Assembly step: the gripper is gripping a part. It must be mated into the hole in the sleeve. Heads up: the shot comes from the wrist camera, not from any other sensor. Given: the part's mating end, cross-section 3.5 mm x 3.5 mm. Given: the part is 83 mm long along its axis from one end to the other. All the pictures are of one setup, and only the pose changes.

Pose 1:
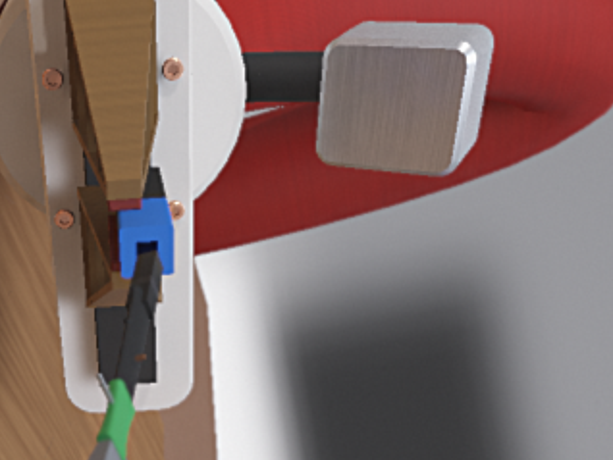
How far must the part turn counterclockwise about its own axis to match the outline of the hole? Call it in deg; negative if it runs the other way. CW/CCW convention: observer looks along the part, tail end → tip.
-18

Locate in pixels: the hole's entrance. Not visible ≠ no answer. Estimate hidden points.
x=147, y=251

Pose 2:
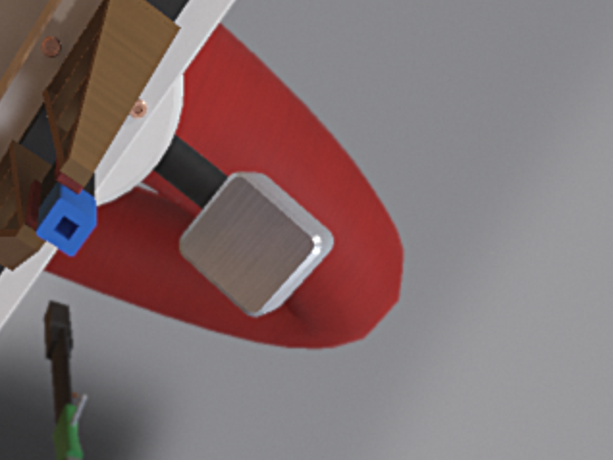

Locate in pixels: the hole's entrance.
x=66, y=228

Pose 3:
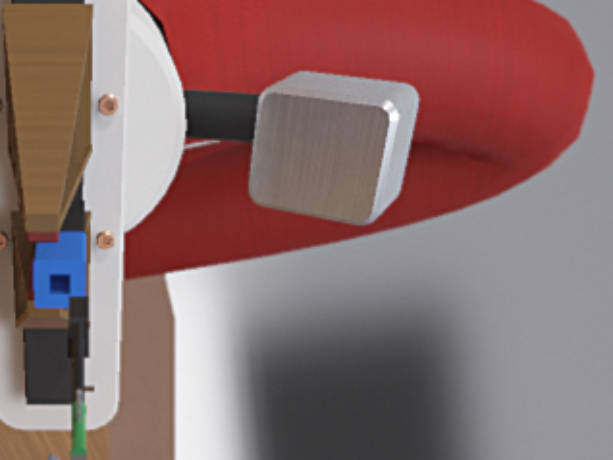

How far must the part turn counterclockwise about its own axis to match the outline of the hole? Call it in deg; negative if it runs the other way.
0

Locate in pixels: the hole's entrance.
x=59, y=284

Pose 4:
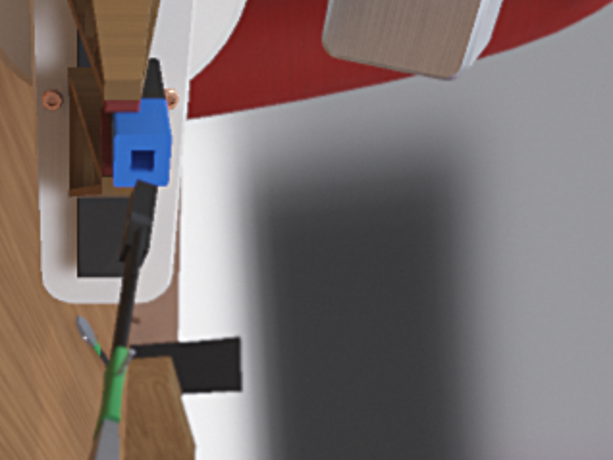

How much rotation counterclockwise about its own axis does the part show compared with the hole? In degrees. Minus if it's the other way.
-17

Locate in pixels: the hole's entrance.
x=142, y=161

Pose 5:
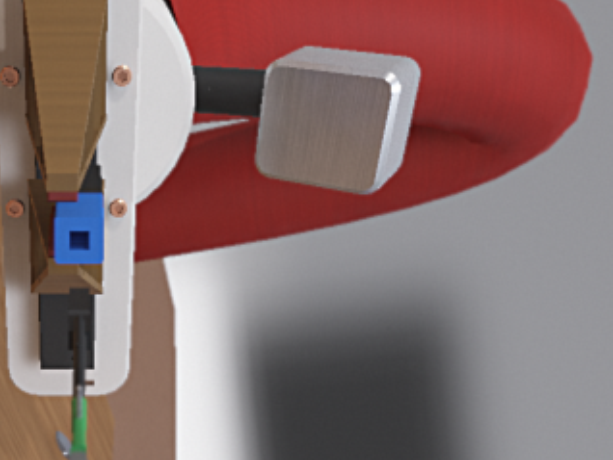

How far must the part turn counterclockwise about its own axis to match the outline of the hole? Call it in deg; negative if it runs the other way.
0

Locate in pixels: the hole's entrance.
x=79, y=240
